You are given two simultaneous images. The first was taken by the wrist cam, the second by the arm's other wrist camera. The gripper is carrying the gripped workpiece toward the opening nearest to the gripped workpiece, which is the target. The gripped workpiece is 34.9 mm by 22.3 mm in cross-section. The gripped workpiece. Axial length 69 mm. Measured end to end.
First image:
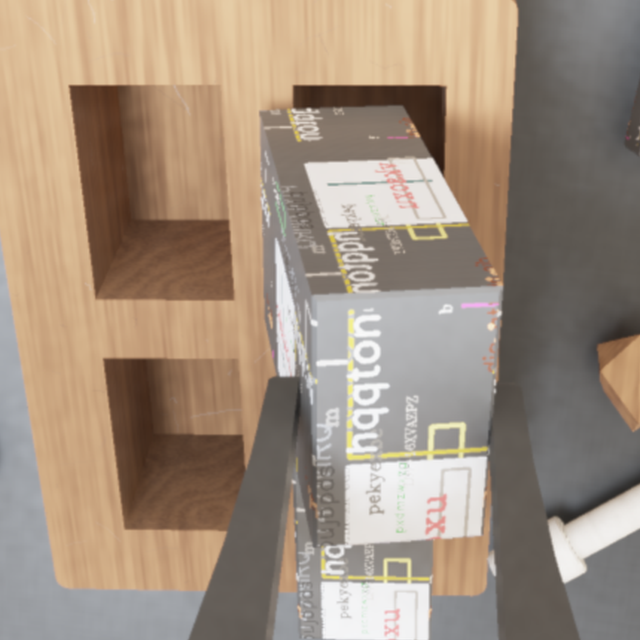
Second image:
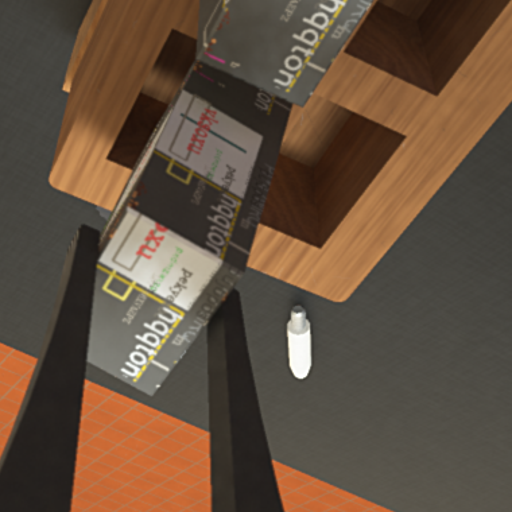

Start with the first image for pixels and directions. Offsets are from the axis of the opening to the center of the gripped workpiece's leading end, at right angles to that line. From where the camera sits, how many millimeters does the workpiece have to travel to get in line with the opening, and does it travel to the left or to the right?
6 mm, to the right
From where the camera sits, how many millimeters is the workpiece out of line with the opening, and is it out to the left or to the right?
6 mm, to the left
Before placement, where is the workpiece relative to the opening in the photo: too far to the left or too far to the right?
It's too far to the left.
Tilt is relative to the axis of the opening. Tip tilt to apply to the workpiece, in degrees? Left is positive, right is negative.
-11°
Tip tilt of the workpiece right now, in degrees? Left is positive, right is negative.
+11°
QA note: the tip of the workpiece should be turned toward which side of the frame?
Right
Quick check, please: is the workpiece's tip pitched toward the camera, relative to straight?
No
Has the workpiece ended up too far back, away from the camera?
Yes
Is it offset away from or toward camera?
Away
